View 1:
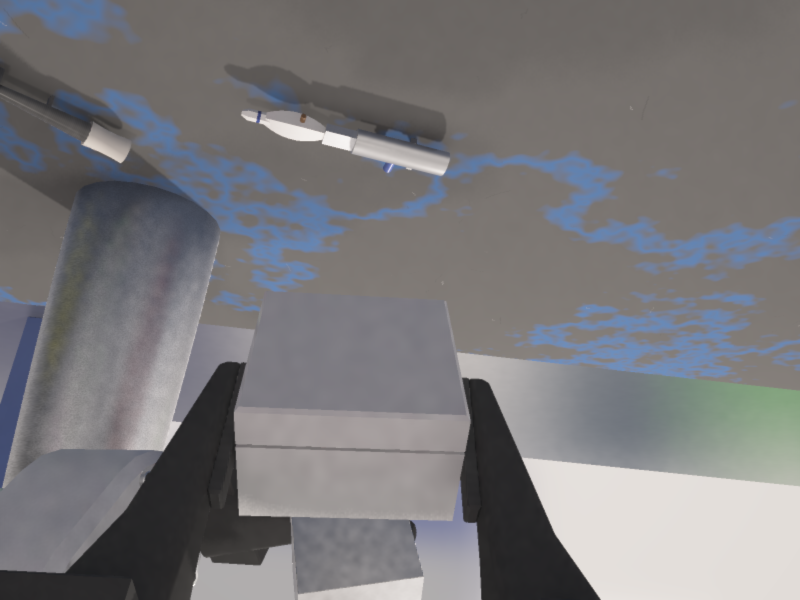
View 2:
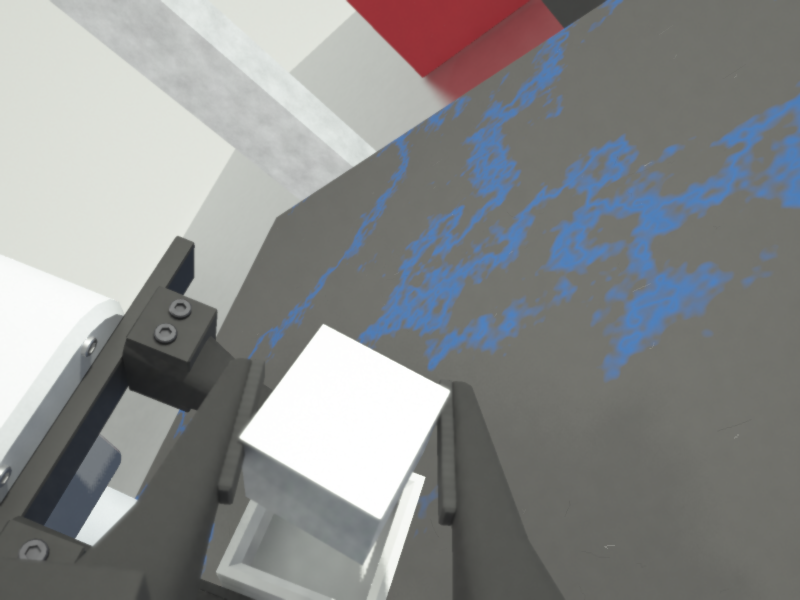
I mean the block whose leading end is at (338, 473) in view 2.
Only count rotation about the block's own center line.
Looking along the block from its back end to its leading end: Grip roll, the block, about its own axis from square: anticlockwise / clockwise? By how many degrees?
24 degrees clockwise

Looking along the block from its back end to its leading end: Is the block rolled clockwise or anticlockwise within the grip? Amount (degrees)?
24 degrees clockwise

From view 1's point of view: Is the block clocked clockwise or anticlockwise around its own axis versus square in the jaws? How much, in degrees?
24 degrees anticlockwise
